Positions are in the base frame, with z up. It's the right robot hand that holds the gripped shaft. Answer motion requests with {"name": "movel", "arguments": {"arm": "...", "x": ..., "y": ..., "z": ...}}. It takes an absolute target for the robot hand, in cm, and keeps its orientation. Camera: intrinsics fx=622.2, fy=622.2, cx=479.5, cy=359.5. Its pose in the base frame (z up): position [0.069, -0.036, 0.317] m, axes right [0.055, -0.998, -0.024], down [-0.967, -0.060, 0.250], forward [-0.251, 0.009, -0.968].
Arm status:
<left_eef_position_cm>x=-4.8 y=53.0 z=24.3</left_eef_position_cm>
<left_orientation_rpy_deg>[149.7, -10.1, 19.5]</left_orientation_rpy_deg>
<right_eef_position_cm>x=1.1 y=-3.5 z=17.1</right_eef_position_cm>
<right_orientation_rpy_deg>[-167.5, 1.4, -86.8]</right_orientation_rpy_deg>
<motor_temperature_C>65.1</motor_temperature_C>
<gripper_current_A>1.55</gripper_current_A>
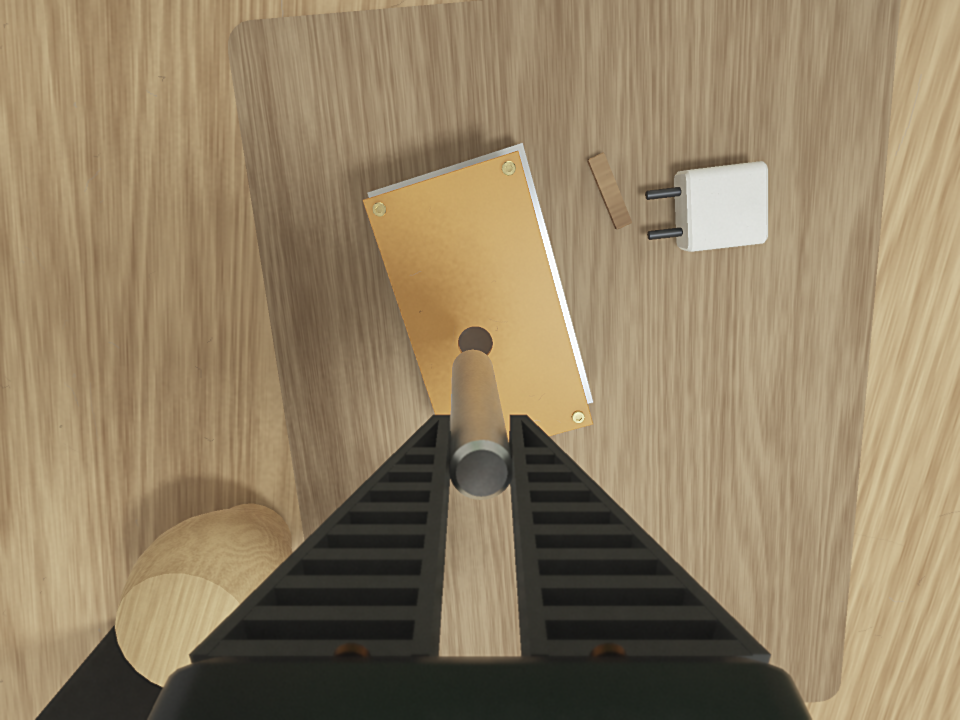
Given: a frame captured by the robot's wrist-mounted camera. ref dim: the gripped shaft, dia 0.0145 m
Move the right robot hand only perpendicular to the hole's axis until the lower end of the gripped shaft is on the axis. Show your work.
Now at x=1.1 y=-3.5 z=17.1
Move by x=-0.1 y=0.0 z=0.0
x: 1.1 - 0.1 = 1.0
y: -3.5 + 0.0 = -3.5
z: 17.1 + 0.0 = 17.1
Final answer: {"name": "movel", "arguments": {"arm": "right", "x": 1.0, "y": -3.5, "z": 17.1}}

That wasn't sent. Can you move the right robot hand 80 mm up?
{"name": "movel", "arguments": {"arm": "right", "x": 1.1, "y": -3.5, "z": 25.1}}

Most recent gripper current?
1.55 A
